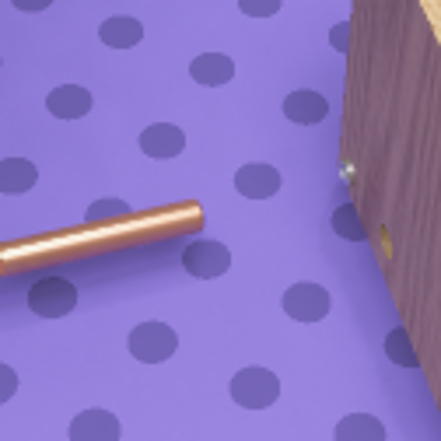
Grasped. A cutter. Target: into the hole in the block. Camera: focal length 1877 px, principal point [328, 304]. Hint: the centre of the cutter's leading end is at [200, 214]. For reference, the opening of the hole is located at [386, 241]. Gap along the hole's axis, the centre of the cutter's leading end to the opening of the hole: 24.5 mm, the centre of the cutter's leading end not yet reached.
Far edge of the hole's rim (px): [381, 242]
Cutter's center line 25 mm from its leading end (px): [34, 252]
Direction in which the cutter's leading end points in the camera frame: [0.94, -0.23, 0.25]
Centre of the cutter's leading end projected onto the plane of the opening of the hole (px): [358, 177]
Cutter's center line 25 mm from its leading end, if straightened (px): [33, 252]

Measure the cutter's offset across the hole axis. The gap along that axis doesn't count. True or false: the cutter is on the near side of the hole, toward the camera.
False

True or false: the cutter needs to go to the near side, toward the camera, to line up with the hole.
True

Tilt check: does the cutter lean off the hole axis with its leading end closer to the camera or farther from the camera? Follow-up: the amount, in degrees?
Farther, 2°
